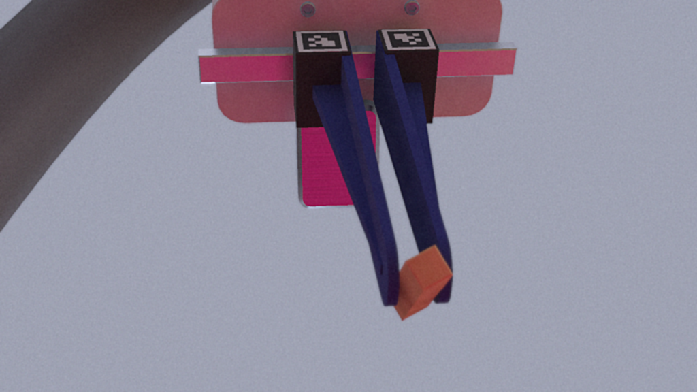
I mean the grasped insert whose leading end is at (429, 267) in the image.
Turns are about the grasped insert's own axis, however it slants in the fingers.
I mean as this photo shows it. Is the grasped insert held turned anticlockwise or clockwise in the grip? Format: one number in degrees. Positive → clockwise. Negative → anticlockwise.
-25

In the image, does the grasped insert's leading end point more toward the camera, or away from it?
Toward

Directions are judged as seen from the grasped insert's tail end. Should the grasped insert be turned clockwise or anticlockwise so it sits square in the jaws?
Anticlockwise

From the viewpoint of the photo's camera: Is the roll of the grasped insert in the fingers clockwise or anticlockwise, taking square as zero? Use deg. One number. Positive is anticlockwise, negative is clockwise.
25
